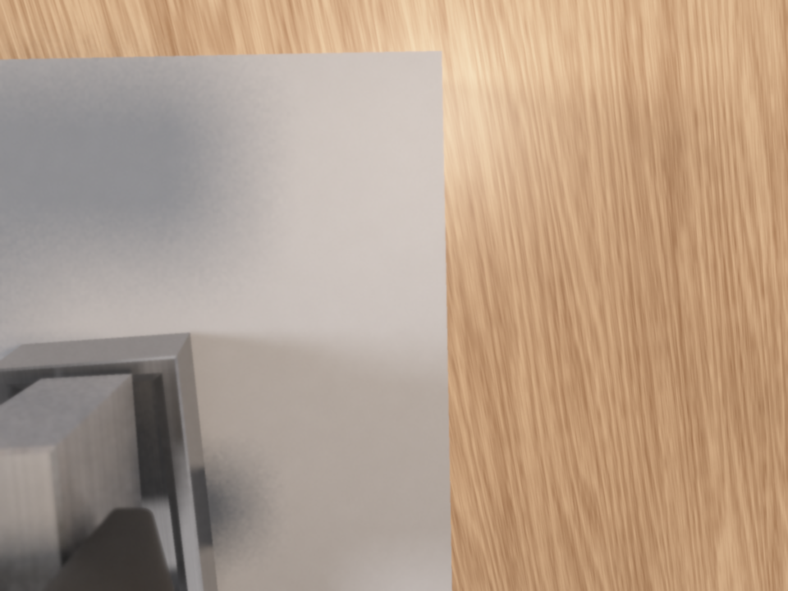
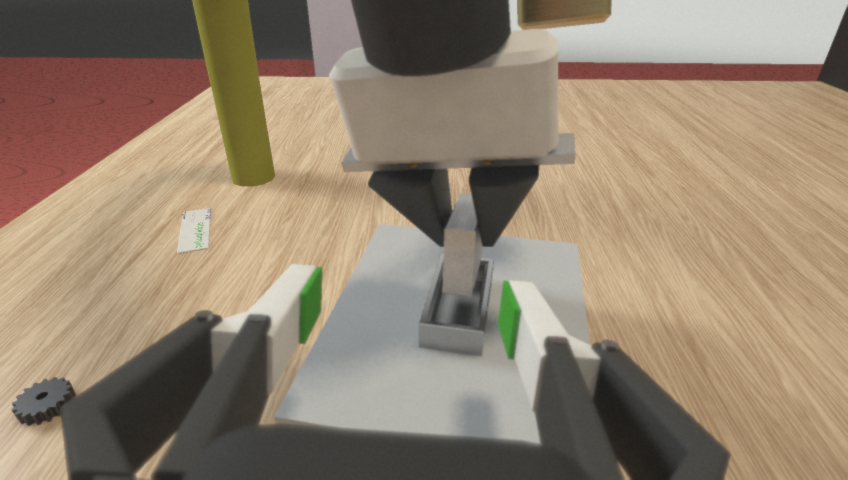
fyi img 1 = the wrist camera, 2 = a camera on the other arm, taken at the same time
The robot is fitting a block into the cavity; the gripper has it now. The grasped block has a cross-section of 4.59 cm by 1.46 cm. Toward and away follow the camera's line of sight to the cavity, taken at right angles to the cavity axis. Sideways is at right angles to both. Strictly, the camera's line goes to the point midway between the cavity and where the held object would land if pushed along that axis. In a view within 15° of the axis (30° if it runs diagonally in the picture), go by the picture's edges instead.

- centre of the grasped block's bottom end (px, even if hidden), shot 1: (99, 502)
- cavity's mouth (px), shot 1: (106, 524)
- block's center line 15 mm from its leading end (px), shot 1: (69, 544)
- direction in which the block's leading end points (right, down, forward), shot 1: [-0.13, -0.13, 0.98]
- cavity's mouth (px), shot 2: (459, 288)
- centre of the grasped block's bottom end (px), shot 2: (463, 272)
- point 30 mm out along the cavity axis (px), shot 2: (461, 240)
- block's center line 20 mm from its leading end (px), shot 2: (465, 239)
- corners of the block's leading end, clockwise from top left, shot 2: (457, 252), (480, 255), (470, 296), (443, 293)
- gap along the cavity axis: 5.1 mm
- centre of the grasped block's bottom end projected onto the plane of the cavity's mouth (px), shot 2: (463, 280)
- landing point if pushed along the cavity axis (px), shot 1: (106, 488)

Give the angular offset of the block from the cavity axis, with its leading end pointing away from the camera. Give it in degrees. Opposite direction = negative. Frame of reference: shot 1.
4

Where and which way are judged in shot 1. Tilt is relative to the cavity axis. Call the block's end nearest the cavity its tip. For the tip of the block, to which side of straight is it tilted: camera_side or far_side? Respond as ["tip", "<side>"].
["tip", "far_side"]

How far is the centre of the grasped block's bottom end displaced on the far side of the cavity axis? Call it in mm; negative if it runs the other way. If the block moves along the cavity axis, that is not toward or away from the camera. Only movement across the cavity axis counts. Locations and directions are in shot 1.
-6.7

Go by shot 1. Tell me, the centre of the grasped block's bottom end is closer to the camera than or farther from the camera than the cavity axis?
closer

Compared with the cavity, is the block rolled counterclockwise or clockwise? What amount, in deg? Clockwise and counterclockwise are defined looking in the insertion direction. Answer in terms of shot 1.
1° clockwise

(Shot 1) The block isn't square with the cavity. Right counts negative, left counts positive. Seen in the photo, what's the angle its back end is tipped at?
3°

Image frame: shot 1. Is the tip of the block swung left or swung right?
It's swung right.

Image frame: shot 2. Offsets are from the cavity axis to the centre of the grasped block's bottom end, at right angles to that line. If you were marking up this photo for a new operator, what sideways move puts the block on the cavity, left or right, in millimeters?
Left, 1.7 mm

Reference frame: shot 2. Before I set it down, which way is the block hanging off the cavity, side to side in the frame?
Right
